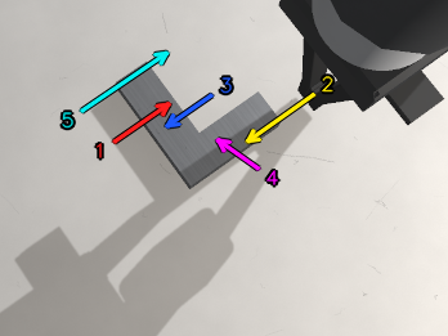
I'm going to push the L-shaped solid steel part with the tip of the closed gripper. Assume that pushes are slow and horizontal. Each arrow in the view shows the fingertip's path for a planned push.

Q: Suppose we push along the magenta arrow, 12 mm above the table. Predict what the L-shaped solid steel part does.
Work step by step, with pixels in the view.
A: The push goes from [258, 168] to [218, 140].
In the view, it goes mostly left.
The center of mass is at [193, 127].
The push's line passes through the center of mass.
Pushing left, through the center of mass, slides it with almost no turn.
Answer: It slides along with almost no turn.
